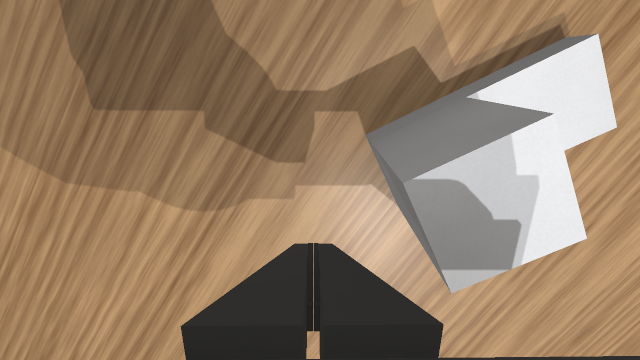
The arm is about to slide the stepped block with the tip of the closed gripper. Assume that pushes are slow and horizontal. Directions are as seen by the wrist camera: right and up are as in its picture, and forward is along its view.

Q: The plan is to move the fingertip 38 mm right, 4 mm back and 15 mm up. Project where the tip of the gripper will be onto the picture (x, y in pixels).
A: [434, 208]

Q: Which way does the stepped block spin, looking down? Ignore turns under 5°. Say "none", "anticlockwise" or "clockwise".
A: none
